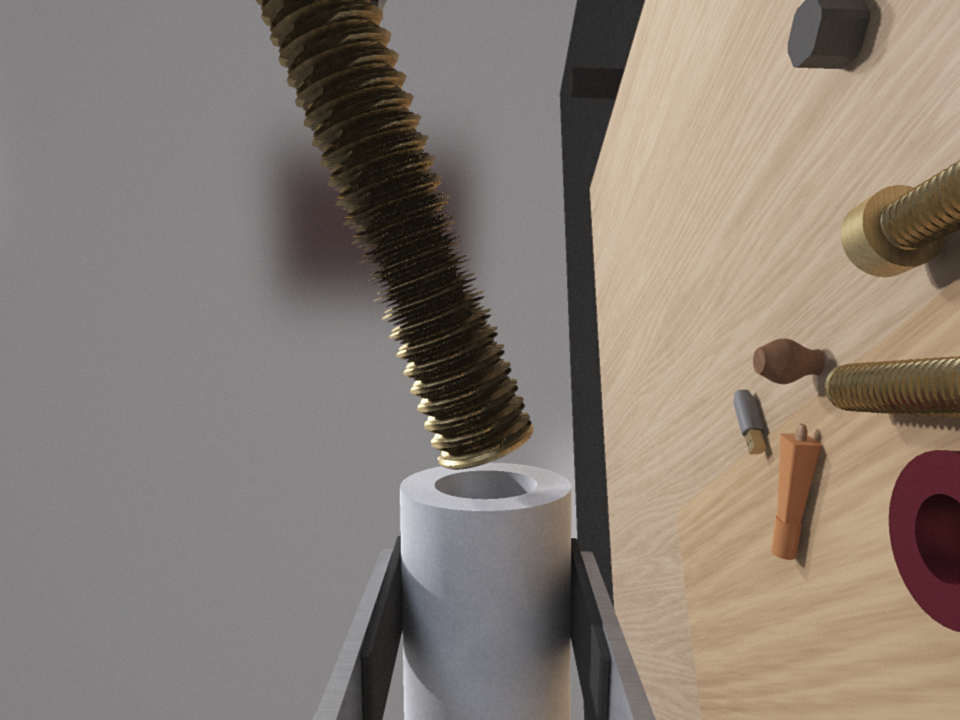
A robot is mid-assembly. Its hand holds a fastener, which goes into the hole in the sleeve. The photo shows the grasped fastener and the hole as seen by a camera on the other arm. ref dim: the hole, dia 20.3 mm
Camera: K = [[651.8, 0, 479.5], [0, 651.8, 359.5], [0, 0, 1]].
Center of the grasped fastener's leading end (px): (487, 447)
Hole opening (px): (485, 483)
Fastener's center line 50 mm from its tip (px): (391, 196)
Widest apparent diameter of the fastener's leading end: 93 px
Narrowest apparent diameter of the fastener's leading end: 27 px
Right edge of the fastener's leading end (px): (531, 432)
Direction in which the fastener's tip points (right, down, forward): [0.35, 0.92, 0.16]
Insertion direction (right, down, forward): [0.01, 1.00, 0.09]
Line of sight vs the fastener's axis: 73°
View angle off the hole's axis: 74°
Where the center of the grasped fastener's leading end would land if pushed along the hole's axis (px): (487, 487)
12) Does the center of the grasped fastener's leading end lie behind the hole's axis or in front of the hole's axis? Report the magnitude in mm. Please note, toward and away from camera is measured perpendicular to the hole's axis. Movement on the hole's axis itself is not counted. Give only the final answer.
In front, 2.6 mm
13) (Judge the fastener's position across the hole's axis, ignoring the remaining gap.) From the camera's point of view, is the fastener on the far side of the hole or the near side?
The near side
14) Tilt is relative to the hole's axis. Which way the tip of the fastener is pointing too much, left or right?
It points too much to the right.
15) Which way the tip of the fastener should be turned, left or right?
It should be turned to the left.
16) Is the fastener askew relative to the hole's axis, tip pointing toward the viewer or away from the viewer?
Away
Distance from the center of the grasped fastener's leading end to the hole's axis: 2.6 mm
